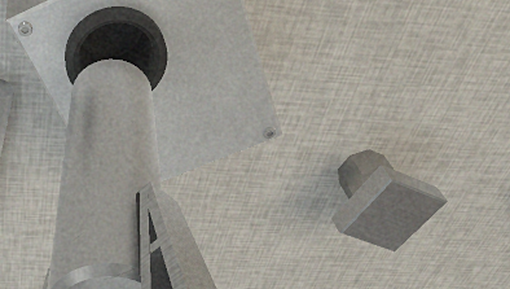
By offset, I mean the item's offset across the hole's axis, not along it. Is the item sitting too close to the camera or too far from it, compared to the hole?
Too far
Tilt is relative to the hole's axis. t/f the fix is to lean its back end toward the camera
false
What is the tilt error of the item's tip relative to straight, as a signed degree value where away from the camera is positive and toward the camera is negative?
+4°
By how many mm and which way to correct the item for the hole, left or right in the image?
4.2 mm right
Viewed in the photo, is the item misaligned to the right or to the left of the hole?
Left
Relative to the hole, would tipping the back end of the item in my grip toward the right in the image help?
Yes
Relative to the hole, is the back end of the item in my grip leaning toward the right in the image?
No
